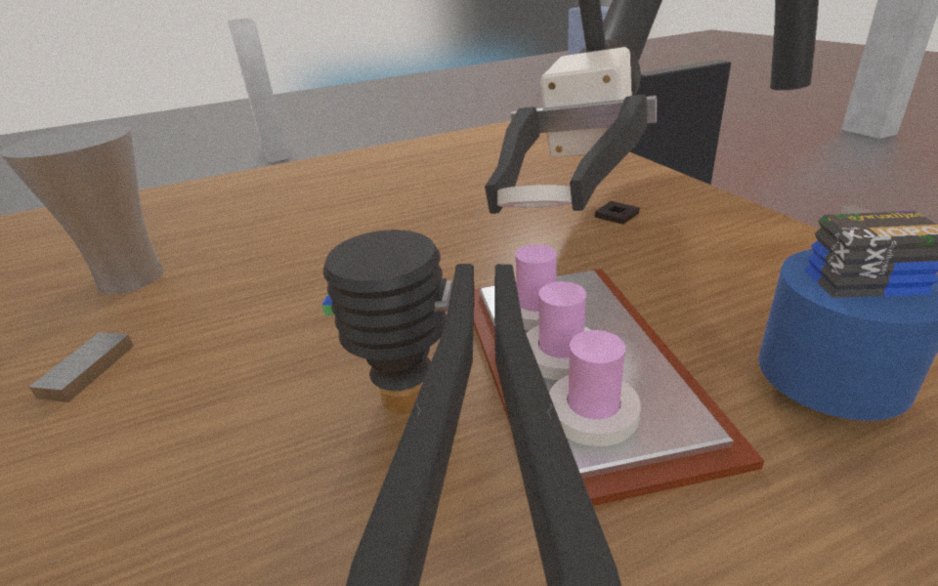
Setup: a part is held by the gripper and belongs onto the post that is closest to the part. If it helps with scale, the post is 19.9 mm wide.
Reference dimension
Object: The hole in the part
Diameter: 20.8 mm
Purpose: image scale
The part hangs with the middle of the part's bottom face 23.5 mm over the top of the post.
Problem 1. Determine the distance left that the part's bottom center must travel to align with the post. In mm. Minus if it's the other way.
0.0
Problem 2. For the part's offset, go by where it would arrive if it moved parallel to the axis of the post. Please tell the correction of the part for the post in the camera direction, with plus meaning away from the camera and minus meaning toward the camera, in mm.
-4.6 mm
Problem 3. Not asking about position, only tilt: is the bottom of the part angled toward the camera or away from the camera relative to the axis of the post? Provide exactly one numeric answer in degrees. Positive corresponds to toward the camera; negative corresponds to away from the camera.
27.5
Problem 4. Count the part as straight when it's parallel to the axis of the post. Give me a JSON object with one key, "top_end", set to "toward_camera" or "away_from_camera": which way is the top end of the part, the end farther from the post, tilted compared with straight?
{"top_end": "away_from_camera"}
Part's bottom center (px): (535, 204)
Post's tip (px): (535, 253)
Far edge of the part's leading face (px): (535, 207)
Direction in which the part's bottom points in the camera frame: [0.02, 1.00, 0.07]
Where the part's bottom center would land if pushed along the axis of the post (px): (535, 249)
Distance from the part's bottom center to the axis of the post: 4.6 mm
